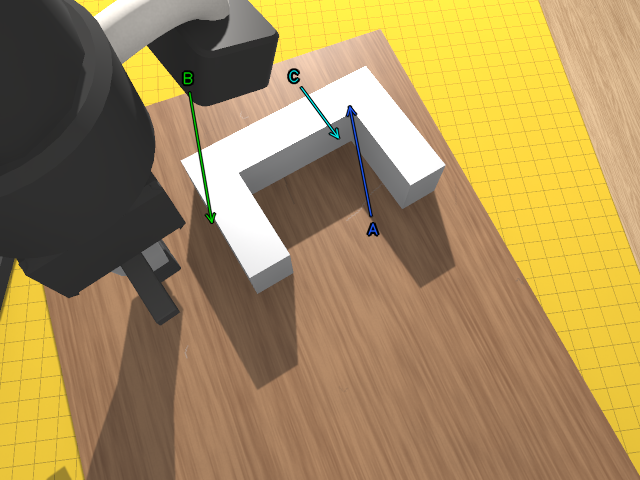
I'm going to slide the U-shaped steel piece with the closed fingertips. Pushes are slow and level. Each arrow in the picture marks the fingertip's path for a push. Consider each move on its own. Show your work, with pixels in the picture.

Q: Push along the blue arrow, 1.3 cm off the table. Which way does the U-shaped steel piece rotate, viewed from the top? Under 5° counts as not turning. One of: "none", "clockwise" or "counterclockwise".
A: Center of mass: (305, 164)
Path: (371, 215) to (349, 107)
Looking along the push, its line passes 3.1 cm right of the center of mass.
Pushing on the right turns it counterclockwise.
Answer: counterclockwise

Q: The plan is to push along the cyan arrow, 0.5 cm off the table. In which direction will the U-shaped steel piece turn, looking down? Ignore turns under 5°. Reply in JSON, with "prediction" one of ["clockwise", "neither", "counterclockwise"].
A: Center of mass: (305, 164)
Path: (301, 87) to (338, 137)
Looking along the push, its line passes 2.8 cm left of the center of mass.
Pushing on the left turns it clockwise.
Answer: {"prediction": "clockwise"}
